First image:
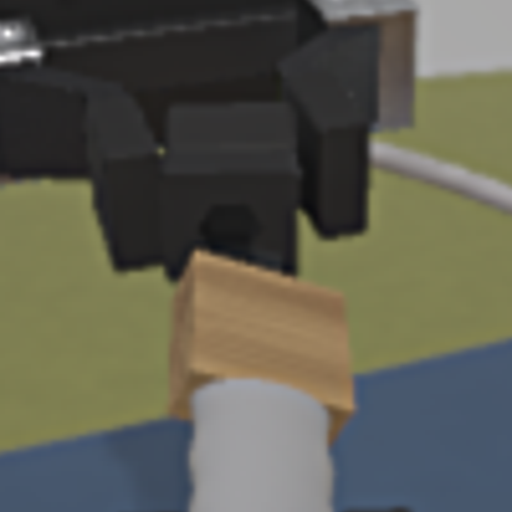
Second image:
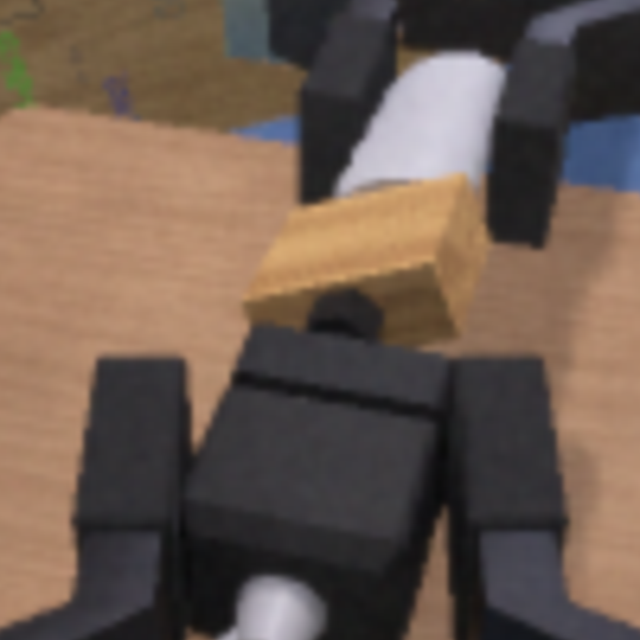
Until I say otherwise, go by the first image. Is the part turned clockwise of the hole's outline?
Yes.

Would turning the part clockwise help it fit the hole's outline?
No.

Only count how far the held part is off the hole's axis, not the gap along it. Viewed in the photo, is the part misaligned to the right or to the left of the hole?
Right

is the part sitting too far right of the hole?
yes

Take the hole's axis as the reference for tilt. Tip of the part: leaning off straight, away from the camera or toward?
Toward

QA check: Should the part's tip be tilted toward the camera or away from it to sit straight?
The tip should be tilted 10.2° away from the camera.
